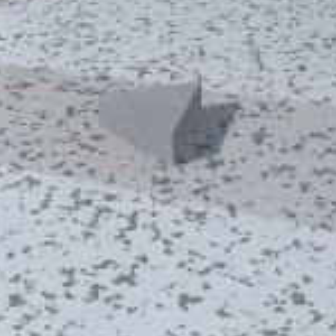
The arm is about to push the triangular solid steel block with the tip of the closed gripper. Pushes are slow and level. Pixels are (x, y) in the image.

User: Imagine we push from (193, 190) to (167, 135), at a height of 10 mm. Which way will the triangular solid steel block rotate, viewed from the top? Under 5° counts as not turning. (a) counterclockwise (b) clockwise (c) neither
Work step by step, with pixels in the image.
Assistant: In the image, it goes mostly up.
The center of mass is at (157, 117).
The push's line passes through the center of mass.
Pushing up, through the center of mass, slides it with almost no turn.
Answer: c
